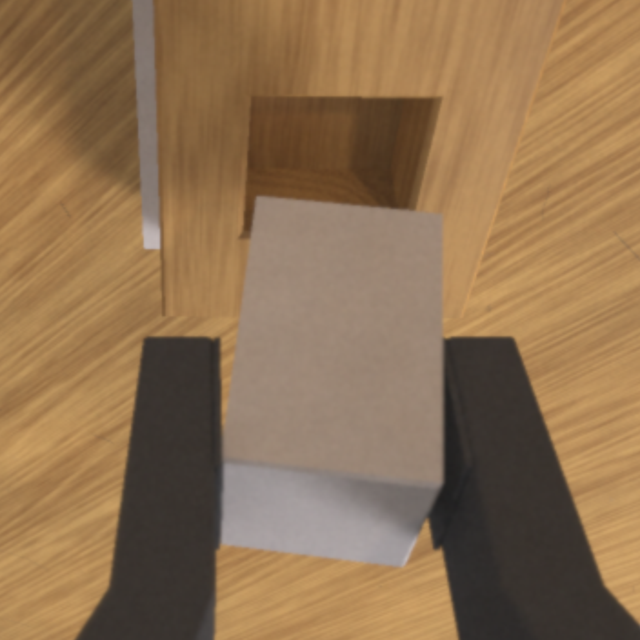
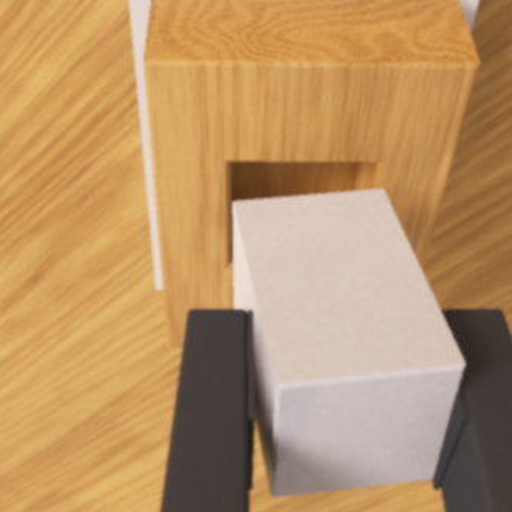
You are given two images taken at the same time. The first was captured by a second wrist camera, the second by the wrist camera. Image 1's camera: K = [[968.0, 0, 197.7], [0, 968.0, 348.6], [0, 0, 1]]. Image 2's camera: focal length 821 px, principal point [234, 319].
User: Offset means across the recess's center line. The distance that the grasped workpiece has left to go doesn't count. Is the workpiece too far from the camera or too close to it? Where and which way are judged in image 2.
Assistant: Too close to the camera, by 4.2 mm.
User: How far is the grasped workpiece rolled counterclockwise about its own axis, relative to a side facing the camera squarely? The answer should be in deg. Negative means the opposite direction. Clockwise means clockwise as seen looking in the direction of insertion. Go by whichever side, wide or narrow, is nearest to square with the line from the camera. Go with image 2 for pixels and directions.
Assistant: -16
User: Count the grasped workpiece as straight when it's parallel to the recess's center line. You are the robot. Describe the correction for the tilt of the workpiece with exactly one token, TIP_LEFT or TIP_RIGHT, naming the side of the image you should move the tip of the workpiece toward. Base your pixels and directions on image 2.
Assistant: TIP_RIGHT
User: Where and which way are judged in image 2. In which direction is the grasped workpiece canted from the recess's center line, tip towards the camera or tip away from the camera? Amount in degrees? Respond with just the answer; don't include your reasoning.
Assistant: away, 6 degrees
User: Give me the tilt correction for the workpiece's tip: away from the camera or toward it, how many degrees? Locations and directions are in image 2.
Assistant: Toward the camera, 6°
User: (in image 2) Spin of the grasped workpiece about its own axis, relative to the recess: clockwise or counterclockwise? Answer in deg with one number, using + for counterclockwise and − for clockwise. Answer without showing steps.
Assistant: 1
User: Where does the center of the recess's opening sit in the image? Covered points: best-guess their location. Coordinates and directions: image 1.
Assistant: [332, 172]
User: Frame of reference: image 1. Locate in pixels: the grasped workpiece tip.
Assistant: [338, 260]
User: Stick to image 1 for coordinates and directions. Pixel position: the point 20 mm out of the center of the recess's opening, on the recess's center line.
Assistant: [348, 285]
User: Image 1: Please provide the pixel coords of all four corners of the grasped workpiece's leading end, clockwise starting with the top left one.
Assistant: [260, 196], [437, 213], [407, 316], [253, 300]
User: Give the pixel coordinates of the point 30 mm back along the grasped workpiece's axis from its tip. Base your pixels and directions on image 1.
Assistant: [322, 476]
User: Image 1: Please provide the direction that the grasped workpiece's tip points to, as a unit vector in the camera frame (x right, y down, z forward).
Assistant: [0.14, -0.83, 0.55]
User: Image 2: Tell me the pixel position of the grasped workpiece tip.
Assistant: [304, 252]
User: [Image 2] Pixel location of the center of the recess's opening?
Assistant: [299, 219]
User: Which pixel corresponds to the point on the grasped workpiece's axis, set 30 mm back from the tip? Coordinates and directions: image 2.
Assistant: [352, 406]
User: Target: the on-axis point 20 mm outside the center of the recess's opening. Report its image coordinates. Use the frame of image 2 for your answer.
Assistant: [306, 313]
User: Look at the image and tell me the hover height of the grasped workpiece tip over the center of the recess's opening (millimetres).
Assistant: 11.7 mm
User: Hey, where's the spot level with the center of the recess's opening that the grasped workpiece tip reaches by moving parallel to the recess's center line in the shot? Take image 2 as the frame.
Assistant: [300, 199]
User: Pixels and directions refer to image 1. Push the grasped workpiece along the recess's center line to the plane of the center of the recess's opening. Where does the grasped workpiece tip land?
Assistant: [330, 197]
